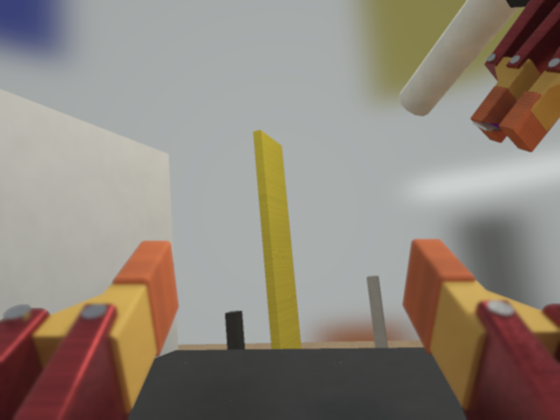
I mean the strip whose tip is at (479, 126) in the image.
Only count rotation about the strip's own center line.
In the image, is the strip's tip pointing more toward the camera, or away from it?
toward
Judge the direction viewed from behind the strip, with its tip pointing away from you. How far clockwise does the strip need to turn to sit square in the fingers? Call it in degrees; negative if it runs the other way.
+9
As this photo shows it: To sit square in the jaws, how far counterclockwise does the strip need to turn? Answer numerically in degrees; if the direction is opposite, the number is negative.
+9
